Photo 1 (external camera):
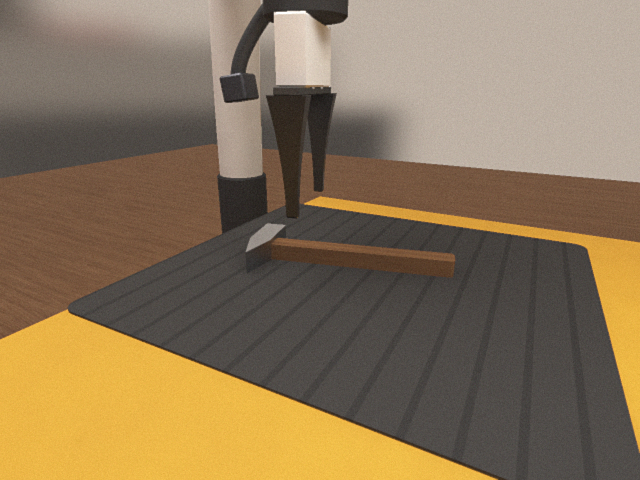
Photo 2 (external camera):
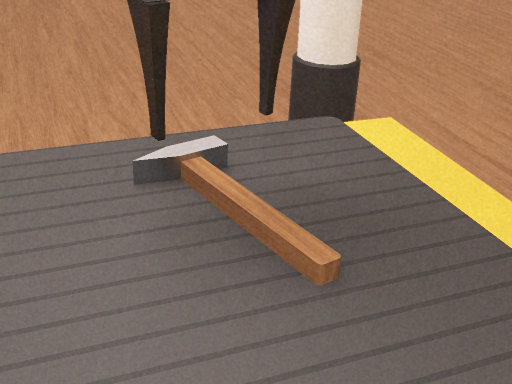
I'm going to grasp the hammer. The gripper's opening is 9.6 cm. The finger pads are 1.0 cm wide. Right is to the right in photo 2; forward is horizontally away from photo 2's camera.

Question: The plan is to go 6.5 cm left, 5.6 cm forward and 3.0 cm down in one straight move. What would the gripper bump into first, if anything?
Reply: Nothing
